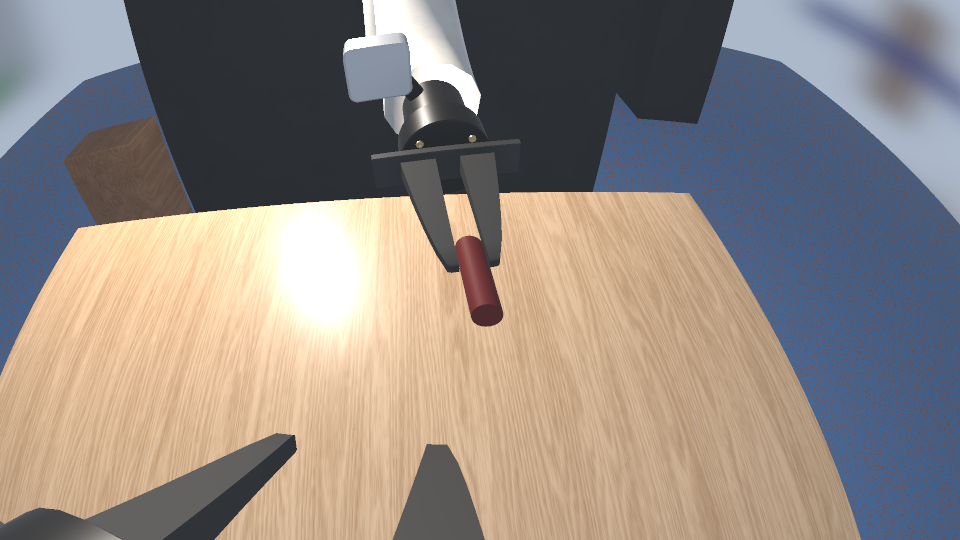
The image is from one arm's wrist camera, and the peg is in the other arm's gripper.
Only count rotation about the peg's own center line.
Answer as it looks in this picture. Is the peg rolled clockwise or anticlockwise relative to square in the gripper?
Anticlockwise

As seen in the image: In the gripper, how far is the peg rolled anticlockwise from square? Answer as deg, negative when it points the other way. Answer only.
21

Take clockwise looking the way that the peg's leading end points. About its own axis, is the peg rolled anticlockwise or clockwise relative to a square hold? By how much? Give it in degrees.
21° clockwise

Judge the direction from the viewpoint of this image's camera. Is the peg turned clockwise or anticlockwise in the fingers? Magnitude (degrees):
21° anticlockwise
